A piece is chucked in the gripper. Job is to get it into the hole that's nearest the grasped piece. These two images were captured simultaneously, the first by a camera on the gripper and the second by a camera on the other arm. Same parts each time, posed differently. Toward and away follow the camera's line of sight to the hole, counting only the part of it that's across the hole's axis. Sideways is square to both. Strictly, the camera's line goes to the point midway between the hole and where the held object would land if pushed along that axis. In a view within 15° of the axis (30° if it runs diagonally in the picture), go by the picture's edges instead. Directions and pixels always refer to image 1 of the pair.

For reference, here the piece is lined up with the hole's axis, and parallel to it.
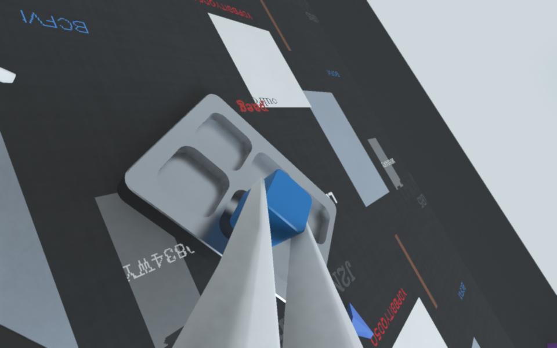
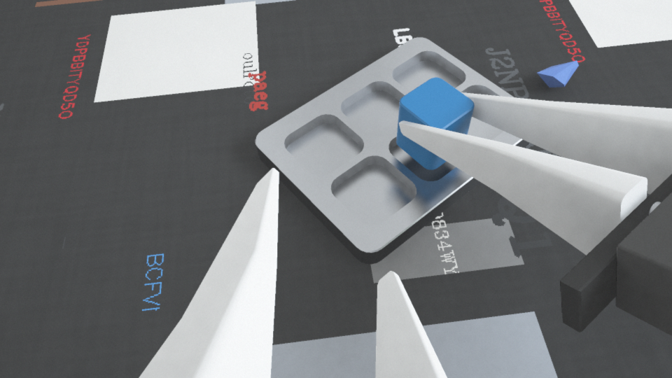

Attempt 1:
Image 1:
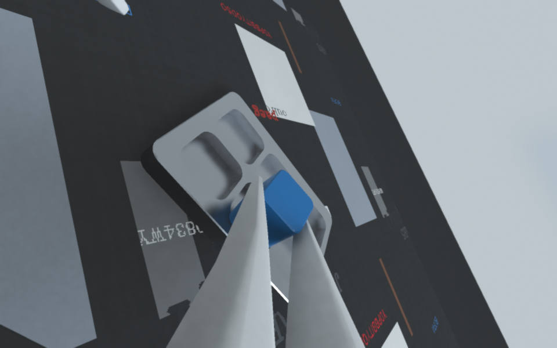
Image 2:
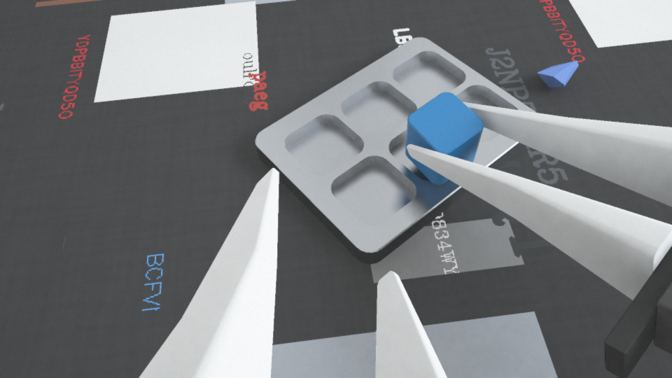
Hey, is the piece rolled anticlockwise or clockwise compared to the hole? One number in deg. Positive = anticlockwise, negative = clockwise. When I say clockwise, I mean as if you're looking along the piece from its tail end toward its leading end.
-4
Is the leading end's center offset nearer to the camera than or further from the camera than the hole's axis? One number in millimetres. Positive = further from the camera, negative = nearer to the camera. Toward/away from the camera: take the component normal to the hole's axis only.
-7
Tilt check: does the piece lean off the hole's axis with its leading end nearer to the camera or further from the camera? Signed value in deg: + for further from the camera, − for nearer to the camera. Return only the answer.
7
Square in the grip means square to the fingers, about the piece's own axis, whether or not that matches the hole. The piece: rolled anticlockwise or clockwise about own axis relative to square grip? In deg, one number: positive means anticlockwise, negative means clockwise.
-11
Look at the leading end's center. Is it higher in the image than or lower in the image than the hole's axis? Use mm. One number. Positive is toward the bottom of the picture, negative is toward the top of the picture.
2
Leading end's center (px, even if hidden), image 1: [255, 220]
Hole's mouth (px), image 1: [257, 215]

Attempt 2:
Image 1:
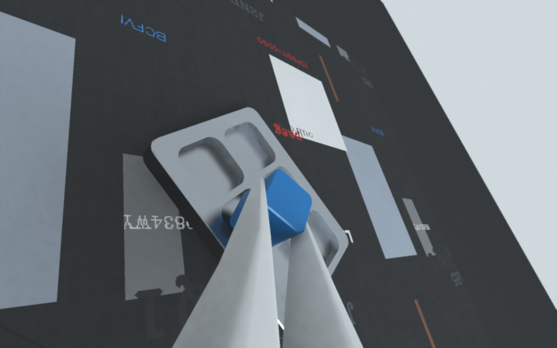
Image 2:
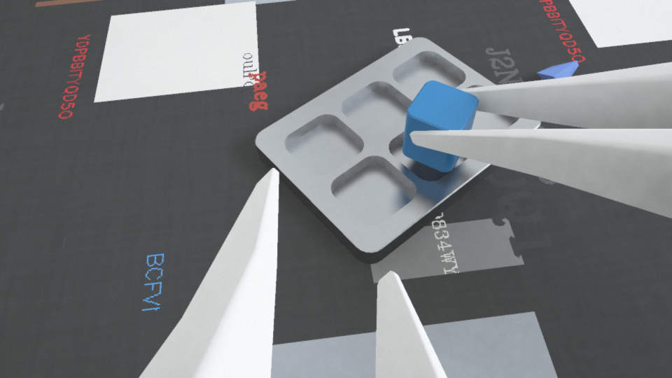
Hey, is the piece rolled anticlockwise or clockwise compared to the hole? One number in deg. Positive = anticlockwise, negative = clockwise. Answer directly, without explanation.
19
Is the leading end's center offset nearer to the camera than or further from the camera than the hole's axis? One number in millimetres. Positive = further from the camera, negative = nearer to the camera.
-3
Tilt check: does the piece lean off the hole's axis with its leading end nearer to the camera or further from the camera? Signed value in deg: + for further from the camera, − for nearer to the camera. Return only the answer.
0
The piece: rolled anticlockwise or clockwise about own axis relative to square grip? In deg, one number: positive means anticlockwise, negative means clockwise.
0
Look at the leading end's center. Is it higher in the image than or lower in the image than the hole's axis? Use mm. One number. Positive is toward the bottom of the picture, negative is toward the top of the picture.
0
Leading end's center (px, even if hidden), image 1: [254, 220]
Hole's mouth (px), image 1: [253, 220]

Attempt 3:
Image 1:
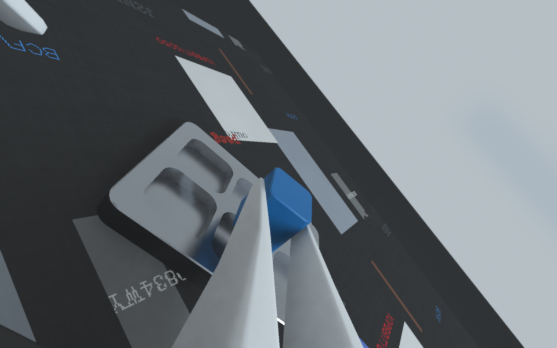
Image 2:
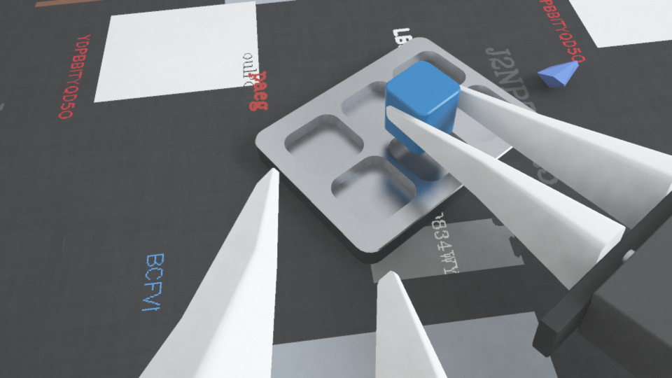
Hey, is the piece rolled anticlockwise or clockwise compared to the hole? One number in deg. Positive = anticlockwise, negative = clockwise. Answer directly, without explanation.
0
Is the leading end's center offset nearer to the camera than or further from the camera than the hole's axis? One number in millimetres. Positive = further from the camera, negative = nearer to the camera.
7
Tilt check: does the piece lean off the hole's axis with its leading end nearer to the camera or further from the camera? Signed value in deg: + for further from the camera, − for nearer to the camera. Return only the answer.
2
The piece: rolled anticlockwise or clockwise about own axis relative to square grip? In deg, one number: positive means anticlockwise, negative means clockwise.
0
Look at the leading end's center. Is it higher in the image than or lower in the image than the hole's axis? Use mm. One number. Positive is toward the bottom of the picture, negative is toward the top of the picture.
-3
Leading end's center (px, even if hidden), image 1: [256, 225]
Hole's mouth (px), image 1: [242, 245]

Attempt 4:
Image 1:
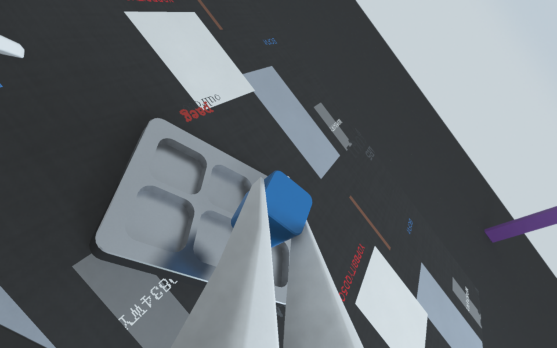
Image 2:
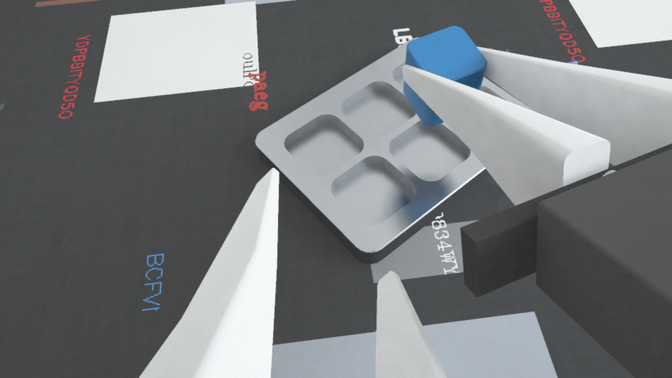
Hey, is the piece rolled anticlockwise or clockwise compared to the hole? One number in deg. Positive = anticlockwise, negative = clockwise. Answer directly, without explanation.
-17
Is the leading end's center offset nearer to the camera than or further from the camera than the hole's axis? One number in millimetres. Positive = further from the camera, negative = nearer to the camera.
2
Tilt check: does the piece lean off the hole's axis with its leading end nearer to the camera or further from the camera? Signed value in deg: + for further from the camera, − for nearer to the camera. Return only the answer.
7
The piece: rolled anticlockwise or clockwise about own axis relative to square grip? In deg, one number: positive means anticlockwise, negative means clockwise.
0
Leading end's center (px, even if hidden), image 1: [257, 220]
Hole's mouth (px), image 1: [221, 240]

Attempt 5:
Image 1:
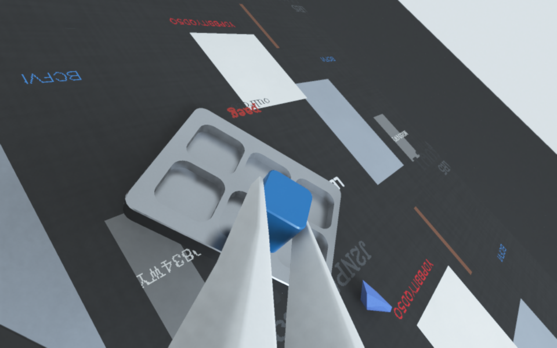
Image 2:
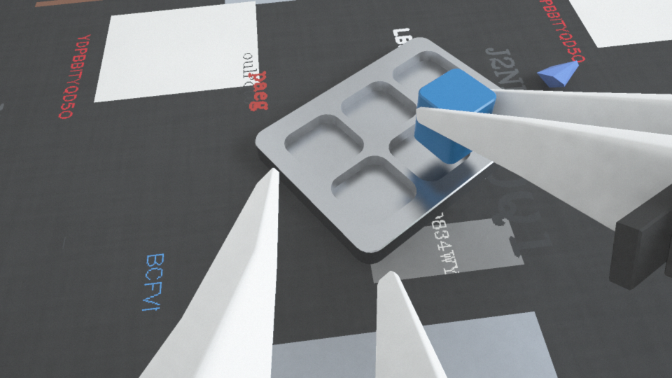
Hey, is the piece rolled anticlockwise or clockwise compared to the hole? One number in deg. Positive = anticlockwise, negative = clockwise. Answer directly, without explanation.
-2
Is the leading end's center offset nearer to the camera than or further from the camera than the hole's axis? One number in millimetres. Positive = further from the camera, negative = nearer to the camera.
-6
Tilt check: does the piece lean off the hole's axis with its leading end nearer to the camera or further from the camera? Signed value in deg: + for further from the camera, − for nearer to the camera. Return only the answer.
-2
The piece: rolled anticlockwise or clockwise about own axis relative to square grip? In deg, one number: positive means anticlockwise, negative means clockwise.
2
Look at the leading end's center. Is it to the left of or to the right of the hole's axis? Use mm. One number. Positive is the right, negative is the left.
6
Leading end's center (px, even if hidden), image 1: [260, 224]
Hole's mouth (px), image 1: [250, 220]
